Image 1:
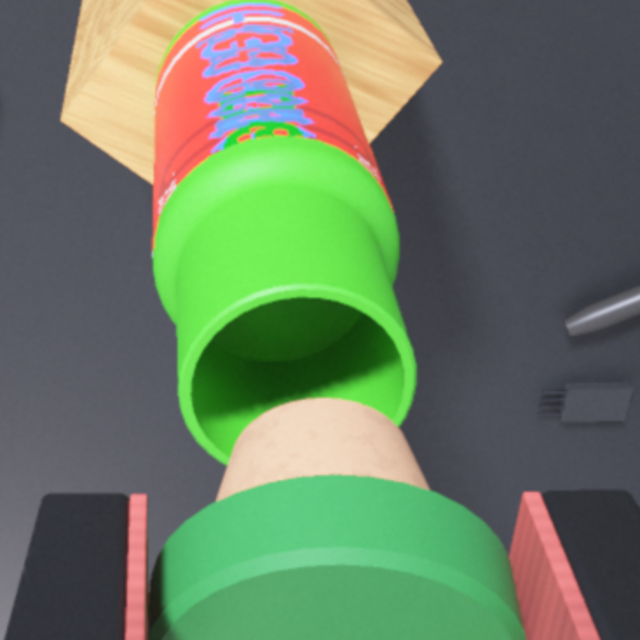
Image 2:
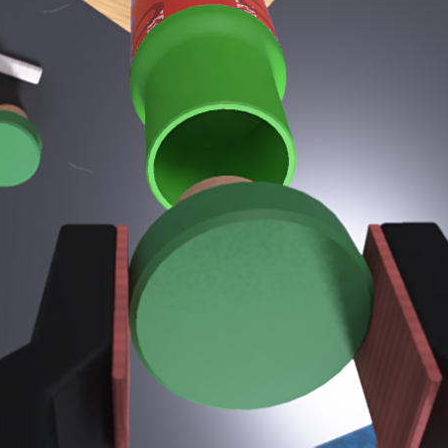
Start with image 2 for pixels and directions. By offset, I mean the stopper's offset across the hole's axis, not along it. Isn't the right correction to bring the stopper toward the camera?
Yes
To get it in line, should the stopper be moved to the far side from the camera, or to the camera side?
To the camera side, 1 mm.
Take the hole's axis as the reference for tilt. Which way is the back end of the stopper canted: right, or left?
It's canted right.
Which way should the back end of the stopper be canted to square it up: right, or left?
It should be canted left.
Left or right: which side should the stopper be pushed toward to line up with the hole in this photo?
right
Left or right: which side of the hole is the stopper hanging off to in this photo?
left
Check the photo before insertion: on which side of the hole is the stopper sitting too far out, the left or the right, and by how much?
The left, 1 mm
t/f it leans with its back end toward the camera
true
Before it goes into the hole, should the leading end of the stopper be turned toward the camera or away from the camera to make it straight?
toward
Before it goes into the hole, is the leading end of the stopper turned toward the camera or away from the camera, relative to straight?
away
